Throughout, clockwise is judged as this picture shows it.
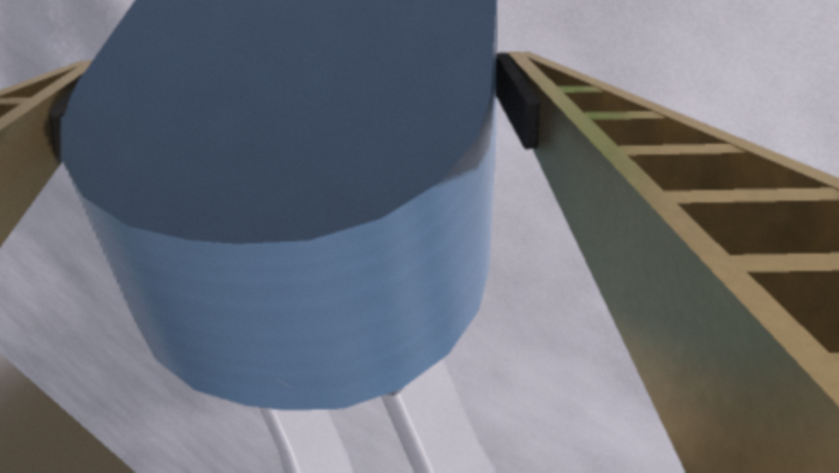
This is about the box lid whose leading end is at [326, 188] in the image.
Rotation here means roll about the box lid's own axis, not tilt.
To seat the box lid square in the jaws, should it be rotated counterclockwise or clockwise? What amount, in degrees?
counterclockwise, 11 degrees
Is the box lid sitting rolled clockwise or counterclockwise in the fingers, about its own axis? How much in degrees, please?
clockwise, 11 degrees
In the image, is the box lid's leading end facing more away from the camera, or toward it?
away
